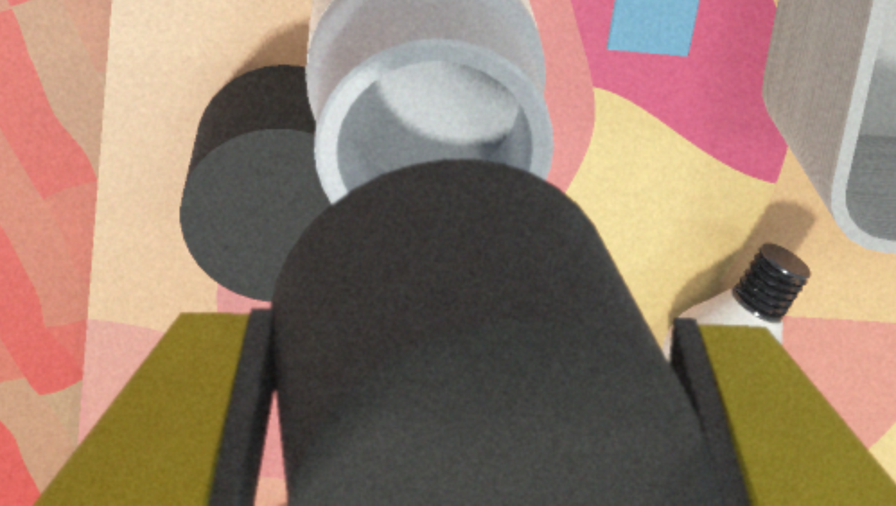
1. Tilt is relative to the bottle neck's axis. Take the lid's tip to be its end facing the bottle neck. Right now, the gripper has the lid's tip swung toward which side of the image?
Left
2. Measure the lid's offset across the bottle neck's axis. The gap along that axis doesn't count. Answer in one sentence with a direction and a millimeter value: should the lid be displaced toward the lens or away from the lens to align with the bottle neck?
It should be displaced 0.8 mm toward the lens.
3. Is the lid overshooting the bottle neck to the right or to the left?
left
